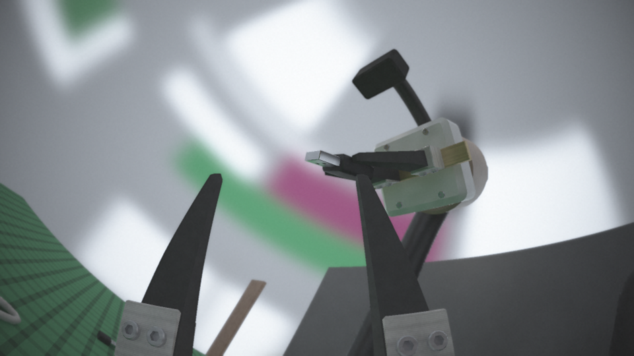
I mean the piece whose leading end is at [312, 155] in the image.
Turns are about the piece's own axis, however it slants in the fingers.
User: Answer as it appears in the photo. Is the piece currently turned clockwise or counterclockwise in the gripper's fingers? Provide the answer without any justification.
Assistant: clockwise
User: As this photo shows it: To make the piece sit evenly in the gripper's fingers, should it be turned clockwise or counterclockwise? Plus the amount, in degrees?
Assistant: 17 deg counterclockwise
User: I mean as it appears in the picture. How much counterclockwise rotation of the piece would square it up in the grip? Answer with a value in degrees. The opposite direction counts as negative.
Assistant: 17
